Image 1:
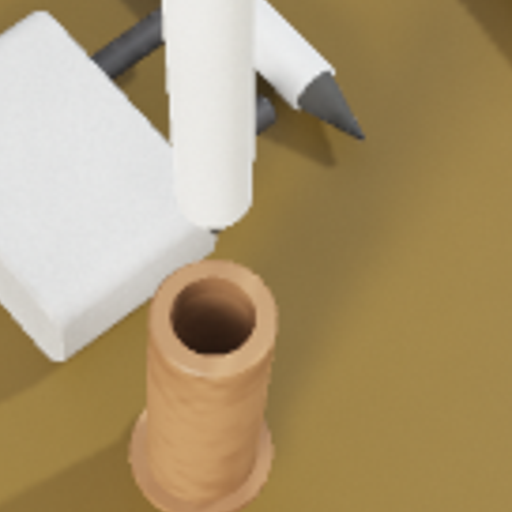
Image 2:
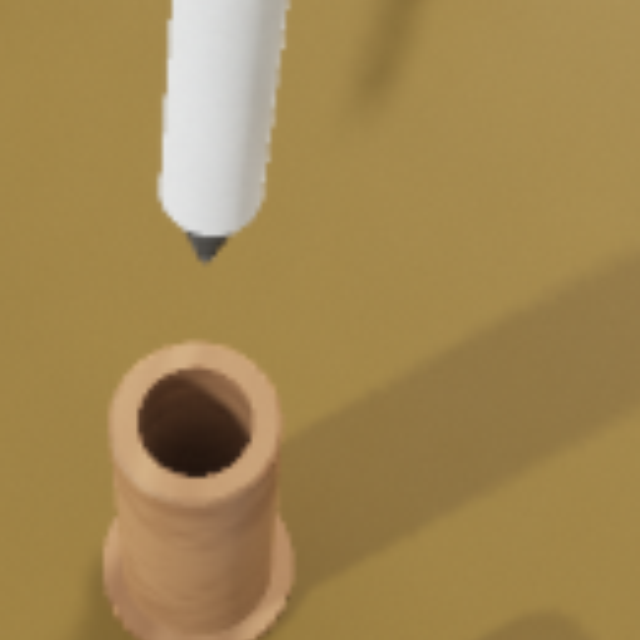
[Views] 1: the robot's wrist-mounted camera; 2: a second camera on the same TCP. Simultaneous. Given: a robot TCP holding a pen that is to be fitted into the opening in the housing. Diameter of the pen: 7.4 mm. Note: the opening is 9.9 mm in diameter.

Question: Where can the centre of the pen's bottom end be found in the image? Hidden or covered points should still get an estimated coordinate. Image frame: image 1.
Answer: (215, 231)
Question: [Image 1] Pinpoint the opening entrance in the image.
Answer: (213, 316)
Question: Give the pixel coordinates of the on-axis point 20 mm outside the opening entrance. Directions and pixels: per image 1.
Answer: (220, 234)
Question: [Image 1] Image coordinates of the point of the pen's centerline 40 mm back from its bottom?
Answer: (210, 53)
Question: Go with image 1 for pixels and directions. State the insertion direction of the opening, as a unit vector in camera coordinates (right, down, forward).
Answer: [0.01, 0.29, 0.96]
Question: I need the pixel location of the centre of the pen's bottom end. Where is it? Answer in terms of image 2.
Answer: (204, 259)
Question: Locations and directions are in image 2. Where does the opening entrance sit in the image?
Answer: (195, 422)
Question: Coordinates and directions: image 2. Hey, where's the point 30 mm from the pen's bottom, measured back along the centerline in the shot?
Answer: (226, 36)
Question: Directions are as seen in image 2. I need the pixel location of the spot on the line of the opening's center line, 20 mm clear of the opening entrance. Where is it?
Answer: (194, 334)
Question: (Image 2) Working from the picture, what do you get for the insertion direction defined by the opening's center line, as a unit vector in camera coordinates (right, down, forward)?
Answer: [0.01, 0.30, 0.96]
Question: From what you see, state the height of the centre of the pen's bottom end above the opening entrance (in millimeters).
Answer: 27.0 mm
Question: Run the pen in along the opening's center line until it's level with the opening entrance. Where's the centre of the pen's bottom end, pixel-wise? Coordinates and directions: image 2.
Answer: (205, 385)
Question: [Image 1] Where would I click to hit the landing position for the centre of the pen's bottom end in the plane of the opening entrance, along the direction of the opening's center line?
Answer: (205, 342)
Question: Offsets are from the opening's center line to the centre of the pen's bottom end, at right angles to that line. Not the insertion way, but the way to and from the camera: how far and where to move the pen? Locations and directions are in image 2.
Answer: 3.3 mm closer to the camera
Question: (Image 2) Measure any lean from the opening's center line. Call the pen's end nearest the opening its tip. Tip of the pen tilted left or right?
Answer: Left
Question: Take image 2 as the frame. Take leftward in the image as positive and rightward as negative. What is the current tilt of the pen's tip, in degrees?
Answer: 3°
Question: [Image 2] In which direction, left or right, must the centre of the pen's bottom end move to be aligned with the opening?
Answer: Left
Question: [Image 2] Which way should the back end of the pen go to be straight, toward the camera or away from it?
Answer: Toward the camera, by 6°.
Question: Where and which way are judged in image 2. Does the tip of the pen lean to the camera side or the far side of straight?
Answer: It leans to the camera side, by 6°.
